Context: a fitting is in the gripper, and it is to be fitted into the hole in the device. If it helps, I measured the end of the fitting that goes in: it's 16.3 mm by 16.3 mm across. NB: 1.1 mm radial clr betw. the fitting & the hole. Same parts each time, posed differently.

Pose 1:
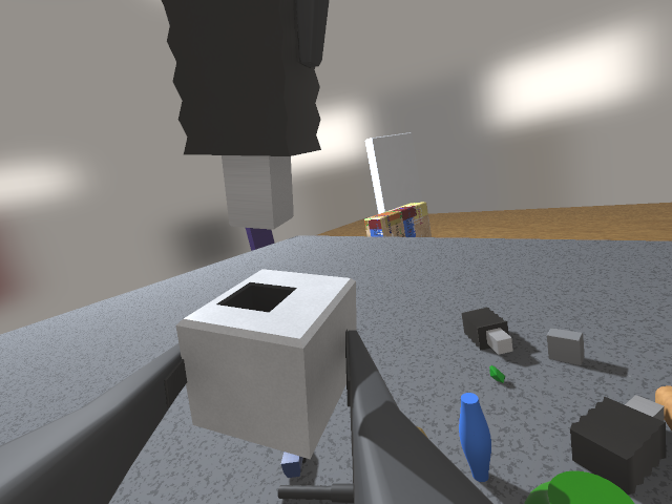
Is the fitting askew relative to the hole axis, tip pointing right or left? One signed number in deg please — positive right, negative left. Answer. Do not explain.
-0.3
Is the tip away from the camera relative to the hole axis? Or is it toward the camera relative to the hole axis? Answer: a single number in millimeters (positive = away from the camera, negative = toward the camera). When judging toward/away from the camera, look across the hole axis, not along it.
6
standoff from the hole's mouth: 25 mm

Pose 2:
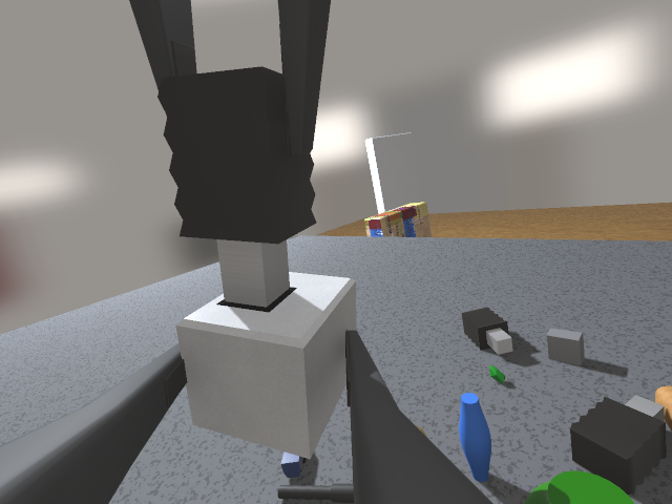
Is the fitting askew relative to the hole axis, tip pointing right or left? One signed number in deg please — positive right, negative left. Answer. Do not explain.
0.0
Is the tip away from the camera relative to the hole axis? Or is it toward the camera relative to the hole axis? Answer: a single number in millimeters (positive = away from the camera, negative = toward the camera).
0
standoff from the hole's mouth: 0 mm
